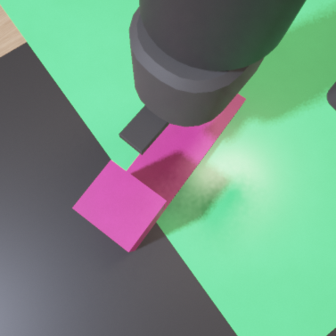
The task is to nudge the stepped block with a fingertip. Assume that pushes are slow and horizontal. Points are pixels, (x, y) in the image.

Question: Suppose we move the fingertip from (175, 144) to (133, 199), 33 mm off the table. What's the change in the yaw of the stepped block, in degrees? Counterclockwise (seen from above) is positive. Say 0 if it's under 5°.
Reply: 0
